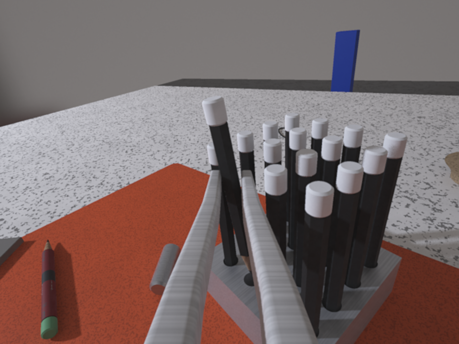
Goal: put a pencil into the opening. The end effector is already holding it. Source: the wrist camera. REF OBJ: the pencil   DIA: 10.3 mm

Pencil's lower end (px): (251,274)
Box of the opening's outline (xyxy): [243, 272, 260, 286]
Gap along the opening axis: 5.3 mm
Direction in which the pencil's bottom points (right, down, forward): [0.19, 0.87, 0.47]
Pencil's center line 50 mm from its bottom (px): (238,216)

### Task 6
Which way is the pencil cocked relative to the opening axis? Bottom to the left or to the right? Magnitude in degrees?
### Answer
Right, 5°

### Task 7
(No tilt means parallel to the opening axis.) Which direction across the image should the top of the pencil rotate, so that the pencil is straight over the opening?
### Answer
Right
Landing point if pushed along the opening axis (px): (251,279)
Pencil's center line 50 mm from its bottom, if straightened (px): (246,215)

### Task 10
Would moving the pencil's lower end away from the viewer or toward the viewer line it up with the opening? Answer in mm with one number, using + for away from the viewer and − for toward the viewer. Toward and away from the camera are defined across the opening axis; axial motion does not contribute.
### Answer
0.3
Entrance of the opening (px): (251,279)
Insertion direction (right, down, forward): [0.09, 0.88, 0.47]
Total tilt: 5°
